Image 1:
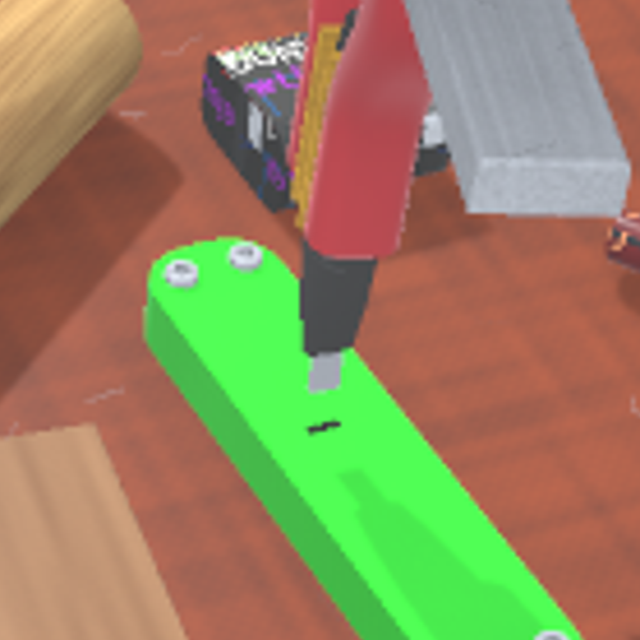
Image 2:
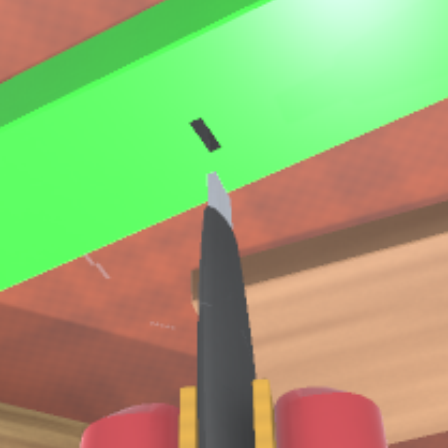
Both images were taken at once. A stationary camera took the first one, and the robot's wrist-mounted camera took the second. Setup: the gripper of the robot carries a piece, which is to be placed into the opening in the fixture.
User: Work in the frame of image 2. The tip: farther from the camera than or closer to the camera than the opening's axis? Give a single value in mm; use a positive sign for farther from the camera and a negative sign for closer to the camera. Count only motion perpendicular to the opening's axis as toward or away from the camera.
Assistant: 0.8
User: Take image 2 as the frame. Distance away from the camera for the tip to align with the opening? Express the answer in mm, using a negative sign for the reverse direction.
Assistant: -0.8
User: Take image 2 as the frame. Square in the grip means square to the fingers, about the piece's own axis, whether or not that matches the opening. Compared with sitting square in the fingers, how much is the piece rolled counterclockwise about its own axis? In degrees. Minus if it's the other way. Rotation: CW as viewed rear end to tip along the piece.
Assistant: 14
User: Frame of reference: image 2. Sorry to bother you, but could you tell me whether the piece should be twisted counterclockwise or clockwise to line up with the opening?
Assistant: Counterclockwise
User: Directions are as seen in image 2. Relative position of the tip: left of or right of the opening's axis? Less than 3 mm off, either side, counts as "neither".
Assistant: neither
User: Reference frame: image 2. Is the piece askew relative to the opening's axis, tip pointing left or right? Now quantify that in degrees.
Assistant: 0 degrees
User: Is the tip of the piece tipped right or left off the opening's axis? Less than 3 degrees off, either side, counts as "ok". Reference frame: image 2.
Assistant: ok
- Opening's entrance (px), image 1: (323, 426)
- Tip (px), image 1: (323, 388)
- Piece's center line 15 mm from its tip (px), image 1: (336, 288)
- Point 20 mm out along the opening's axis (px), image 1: (341, 294)
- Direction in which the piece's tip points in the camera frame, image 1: [-0.12, 0.83, 0.55]
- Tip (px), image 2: (218, 186)
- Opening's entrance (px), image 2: (205, 135)
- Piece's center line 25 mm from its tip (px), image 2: (230, 414)
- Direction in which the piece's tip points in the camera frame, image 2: [-0.03, -0.63, 0.77]
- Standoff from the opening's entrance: 6.7 mm
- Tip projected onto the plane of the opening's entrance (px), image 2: (216, 141)
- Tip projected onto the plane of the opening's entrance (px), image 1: (317, 432)
